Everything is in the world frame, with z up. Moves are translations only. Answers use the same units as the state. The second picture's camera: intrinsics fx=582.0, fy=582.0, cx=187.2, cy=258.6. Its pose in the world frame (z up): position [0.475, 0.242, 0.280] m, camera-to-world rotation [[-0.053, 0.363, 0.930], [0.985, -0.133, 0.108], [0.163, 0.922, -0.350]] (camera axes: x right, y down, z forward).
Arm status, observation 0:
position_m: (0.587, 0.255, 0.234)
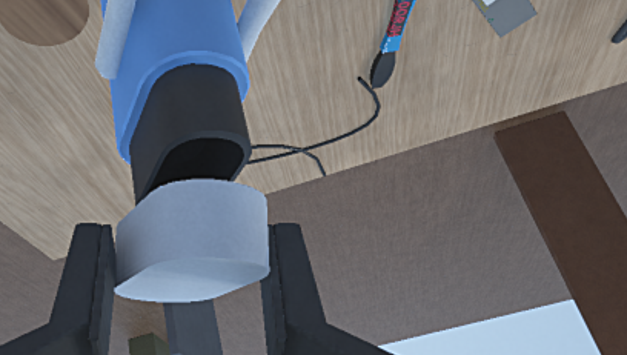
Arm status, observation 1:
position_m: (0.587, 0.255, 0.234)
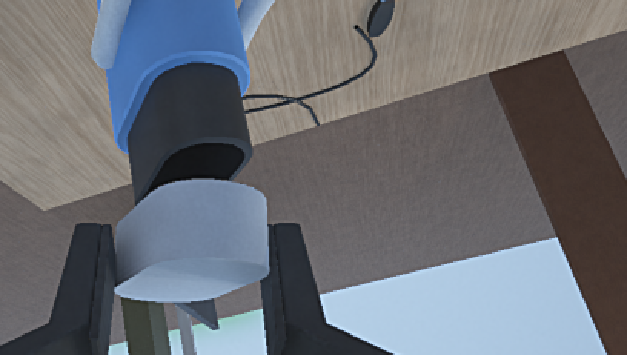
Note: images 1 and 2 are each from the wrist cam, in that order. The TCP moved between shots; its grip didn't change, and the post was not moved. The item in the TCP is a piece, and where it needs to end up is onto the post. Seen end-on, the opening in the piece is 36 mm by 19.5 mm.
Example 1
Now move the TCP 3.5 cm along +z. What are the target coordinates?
(0.587, 0.255, 0.269)
